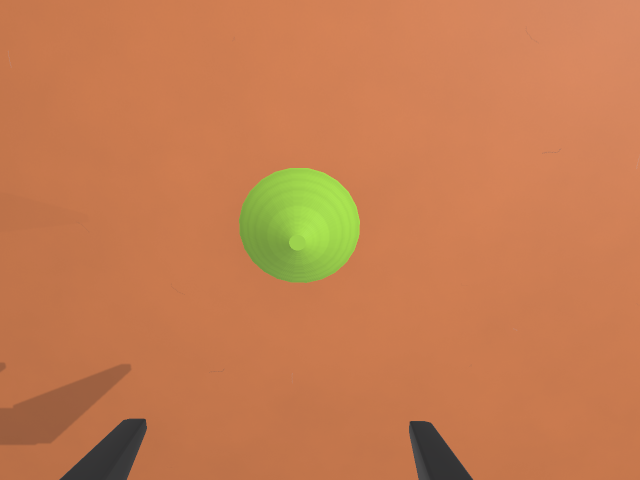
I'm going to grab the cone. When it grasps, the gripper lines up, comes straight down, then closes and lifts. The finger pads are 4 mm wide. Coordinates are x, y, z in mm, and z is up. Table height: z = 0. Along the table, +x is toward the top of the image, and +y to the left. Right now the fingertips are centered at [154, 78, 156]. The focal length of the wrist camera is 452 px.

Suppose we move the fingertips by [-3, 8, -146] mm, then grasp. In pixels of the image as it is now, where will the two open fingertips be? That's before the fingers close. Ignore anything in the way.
[225, 246] and [346, 247]

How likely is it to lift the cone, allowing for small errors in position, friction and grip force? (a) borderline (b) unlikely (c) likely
b
